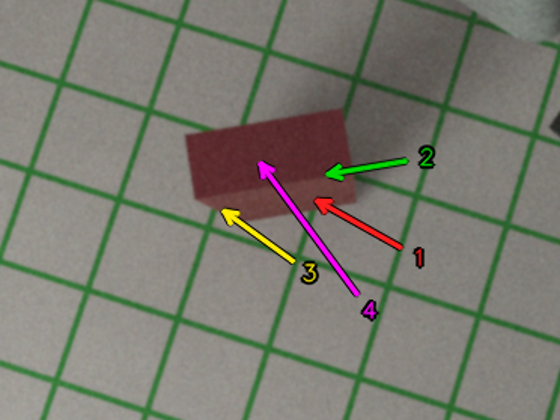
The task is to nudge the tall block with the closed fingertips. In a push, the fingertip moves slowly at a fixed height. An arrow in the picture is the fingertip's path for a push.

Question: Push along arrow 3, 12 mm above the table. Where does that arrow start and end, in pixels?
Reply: From (292, 261) to (224, 211)

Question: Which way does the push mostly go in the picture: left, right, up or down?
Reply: left

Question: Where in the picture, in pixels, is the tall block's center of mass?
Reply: (283, 174)

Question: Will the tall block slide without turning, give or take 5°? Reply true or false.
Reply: false
